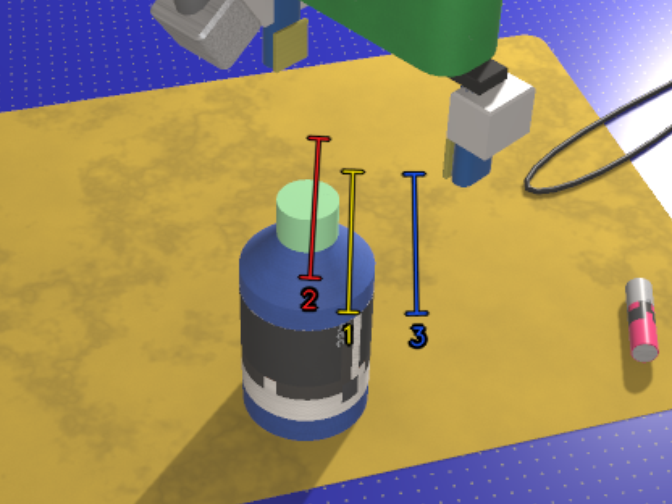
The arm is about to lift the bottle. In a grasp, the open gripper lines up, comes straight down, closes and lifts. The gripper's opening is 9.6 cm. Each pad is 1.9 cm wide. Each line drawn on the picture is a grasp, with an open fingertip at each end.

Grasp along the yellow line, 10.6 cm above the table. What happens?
It slips out as the fingers close.
